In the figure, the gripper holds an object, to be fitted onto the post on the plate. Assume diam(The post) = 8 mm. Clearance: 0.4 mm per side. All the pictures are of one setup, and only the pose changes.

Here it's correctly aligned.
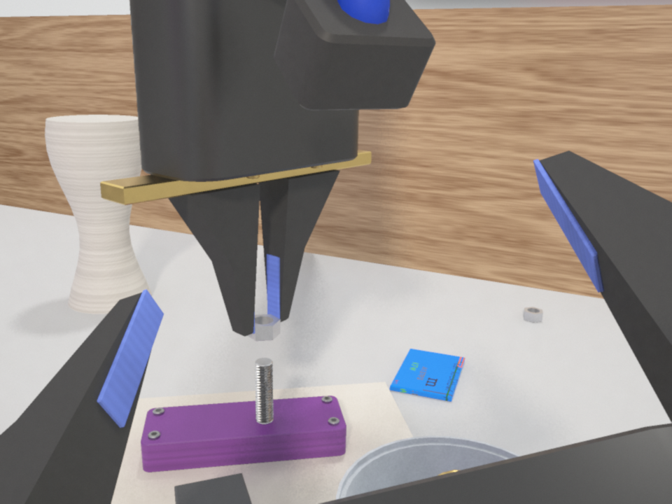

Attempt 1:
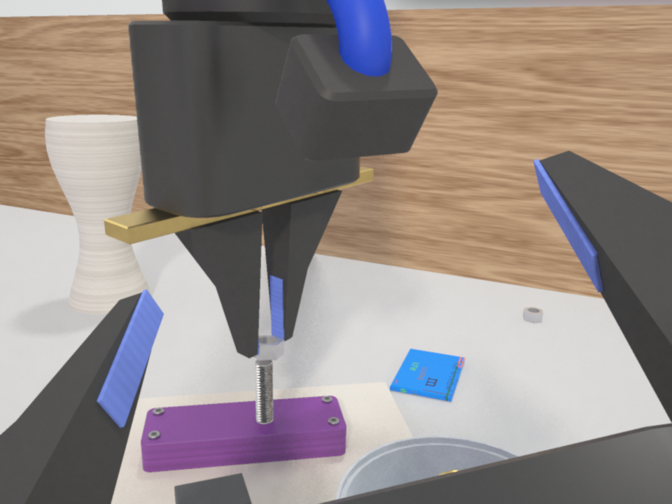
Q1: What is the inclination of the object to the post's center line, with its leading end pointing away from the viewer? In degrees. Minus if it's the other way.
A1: -5.2
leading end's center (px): (267,355)
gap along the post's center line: 3.1 mm

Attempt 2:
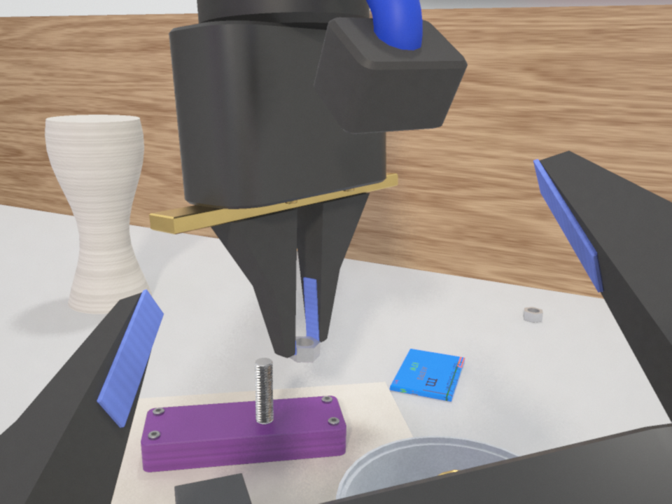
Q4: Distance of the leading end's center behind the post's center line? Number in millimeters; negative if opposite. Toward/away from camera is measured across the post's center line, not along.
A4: 1.9
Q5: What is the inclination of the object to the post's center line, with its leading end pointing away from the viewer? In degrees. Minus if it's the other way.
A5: -1.2
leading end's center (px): (303,356)
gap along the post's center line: 1.2 mm

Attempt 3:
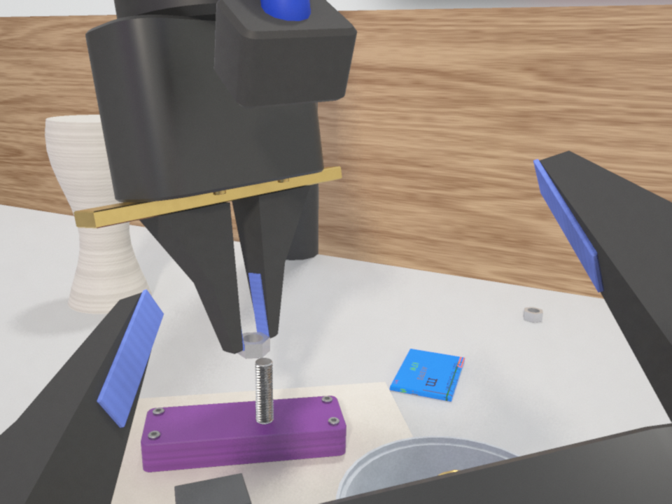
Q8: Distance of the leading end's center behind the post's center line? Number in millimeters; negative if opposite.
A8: 3.0
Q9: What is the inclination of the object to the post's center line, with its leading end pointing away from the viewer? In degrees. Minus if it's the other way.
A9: -0.7
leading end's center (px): (253,352)
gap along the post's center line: 3.1 mm

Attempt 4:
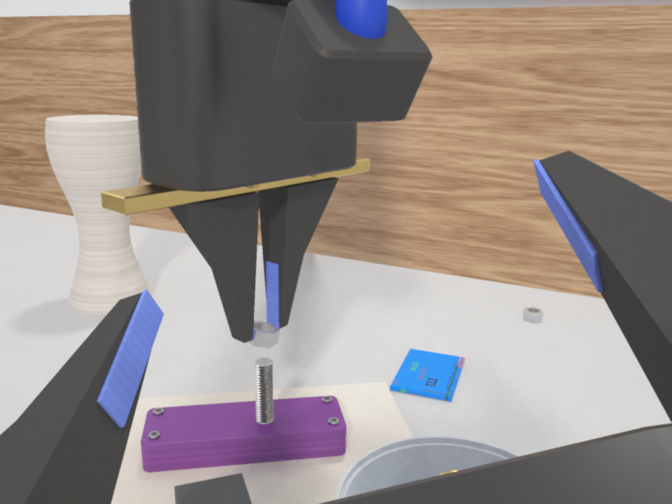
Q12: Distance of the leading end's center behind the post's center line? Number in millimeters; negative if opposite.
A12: 1.1
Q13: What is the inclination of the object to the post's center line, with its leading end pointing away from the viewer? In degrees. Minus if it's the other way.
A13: -2.2
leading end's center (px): (260,341)
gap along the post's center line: 9.1 mm

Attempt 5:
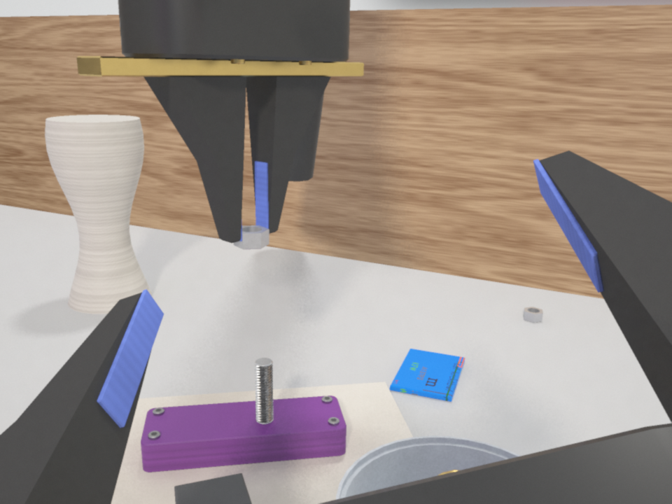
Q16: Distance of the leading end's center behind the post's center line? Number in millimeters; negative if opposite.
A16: 3.3
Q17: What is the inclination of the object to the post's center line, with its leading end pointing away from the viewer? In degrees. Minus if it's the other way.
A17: 0.0
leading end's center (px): (251,245)
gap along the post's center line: 52.3 mm

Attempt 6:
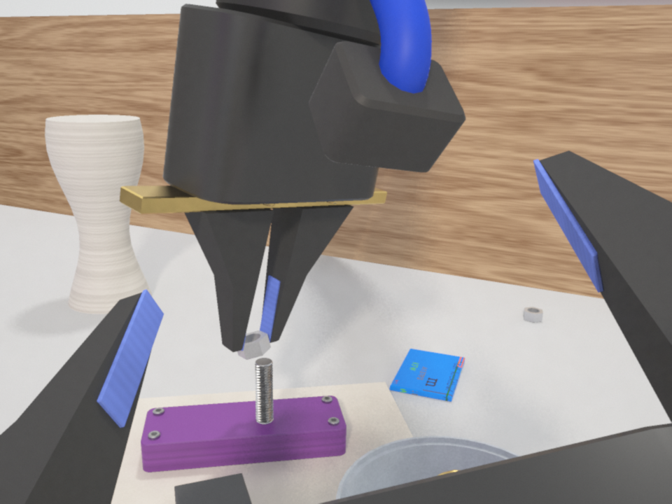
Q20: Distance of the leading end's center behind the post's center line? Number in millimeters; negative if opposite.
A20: 2.6
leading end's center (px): (254,351)
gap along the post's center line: 3.5 mm
